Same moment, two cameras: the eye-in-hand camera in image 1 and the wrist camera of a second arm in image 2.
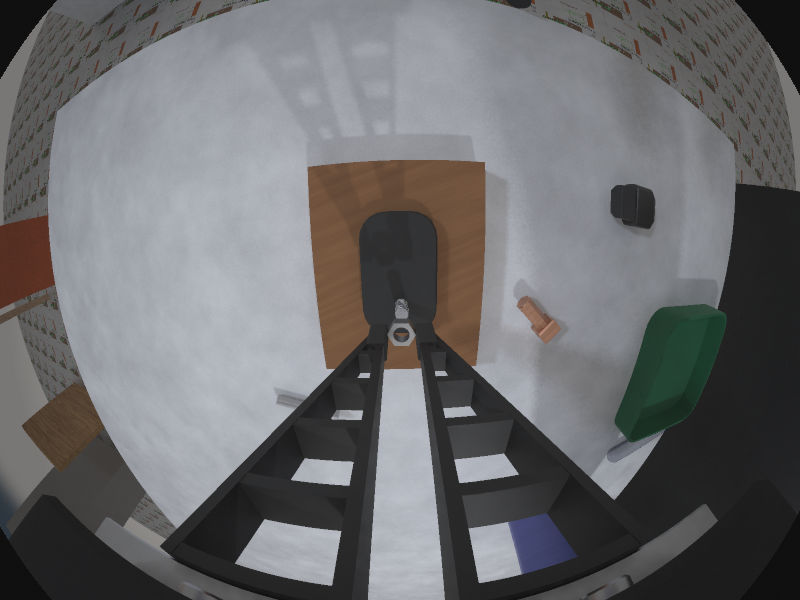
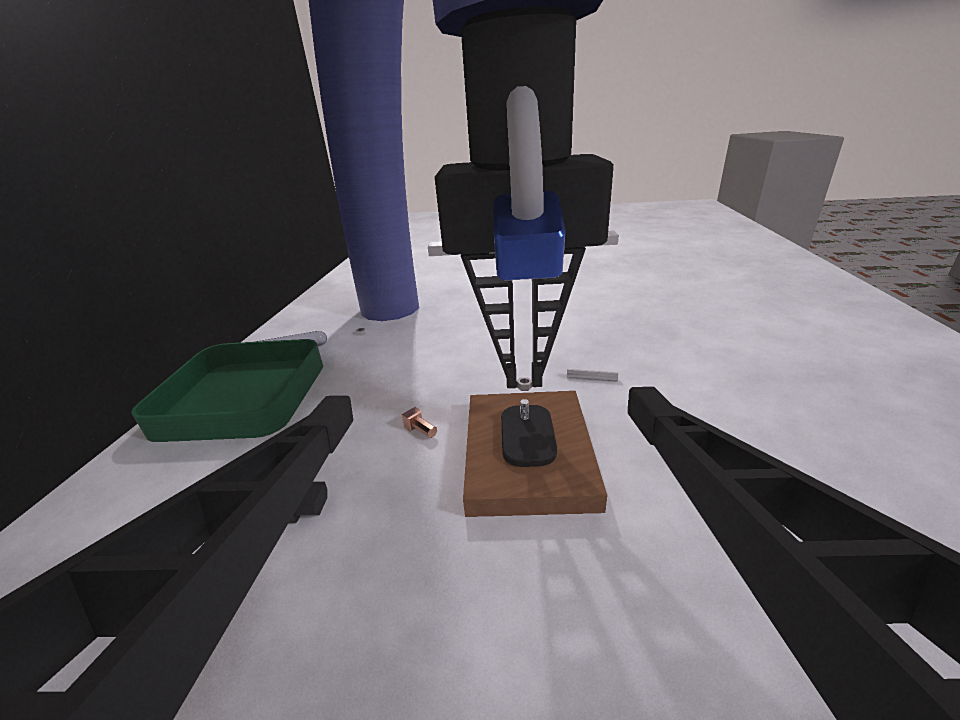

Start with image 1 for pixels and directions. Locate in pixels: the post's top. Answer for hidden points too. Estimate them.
(401, 314)
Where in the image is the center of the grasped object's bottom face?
(402, 329)
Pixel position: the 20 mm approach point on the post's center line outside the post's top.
(402, 334)
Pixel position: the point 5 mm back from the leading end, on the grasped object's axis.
(401, 334)
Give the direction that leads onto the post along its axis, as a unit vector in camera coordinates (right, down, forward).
[0.01, -0.32, 0.95]
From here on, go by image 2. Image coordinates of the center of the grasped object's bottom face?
(524, 387)
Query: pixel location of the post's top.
(524, 401)
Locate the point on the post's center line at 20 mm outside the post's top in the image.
(524, 377)
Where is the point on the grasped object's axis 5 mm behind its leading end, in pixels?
(524, 381)
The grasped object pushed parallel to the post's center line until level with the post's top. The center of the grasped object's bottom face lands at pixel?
(524, 399)
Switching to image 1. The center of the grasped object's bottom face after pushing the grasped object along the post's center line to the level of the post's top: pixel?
(401, 319)
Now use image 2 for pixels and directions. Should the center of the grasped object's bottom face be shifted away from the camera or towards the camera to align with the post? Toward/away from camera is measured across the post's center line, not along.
Towards
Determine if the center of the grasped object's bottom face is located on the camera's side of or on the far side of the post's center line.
Far side
